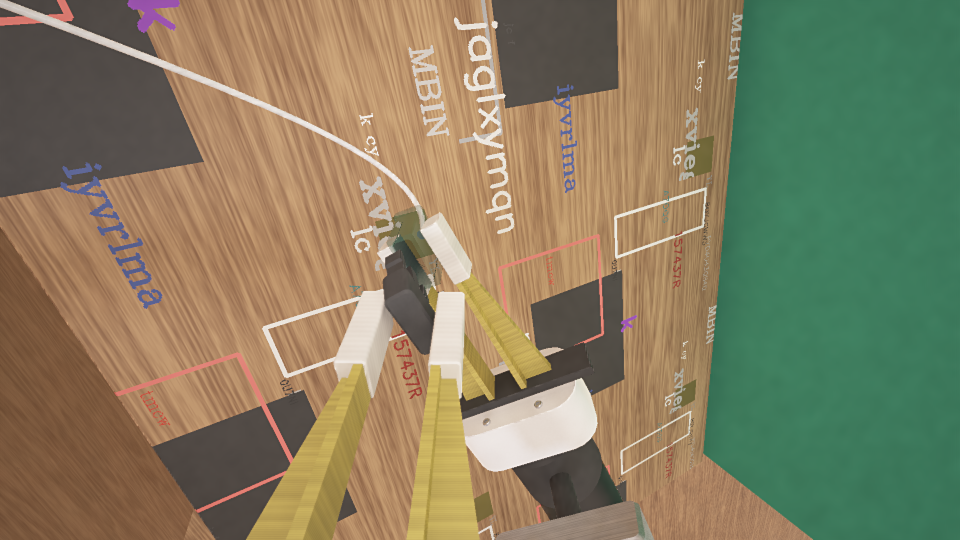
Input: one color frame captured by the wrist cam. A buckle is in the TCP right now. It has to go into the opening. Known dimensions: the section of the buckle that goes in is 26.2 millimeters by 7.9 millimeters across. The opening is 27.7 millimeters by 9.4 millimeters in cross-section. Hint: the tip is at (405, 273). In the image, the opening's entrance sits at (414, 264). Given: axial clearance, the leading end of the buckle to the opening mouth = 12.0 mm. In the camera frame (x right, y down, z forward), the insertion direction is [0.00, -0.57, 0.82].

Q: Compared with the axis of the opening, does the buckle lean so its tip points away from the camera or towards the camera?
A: away

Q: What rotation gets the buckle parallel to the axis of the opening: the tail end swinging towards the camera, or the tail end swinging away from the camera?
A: away

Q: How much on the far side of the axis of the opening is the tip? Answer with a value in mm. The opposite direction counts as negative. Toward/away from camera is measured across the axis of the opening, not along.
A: -2.1

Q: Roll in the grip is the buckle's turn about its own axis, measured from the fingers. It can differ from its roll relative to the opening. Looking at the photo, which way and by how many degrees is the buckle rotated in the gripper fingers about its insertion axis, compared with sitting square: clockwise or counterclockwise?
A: counterclockwise, 25°

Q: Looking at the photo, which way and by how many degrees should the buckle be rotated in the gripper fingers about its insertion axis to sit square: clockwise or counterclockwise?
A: clockwise, 25°

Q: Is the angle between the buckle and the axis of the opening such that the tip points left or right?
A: left

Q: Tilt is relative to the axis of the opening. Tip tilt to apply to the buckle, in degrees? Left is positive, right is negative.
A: -13°

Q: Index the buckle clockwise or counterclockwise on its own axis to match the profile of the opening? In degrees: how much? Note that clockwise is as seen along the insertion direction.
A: clockwise, 1 degree

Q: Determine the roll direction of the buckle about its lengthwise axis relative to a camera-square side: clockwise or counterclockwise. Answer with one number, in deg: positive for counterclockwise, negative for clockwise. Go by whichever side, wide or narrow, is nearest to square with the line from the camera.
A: 19

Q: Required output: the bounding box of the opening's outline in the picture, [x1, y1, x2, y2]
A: [393, 239, 433, 286]

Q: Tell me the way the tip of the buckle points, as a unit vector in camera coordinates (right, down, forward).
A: [-0.27, -0.45, 0.85]

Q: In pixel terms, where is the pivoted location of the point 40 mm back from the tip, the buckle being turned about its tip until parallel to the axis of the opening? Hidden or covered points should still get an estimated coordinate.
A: (388, 335)

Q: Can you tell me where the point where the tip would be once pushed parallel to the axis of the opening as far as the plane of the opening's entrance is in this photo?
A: (409, 259)

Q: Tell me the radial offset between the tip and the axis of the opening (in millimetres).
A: 3.5 mm
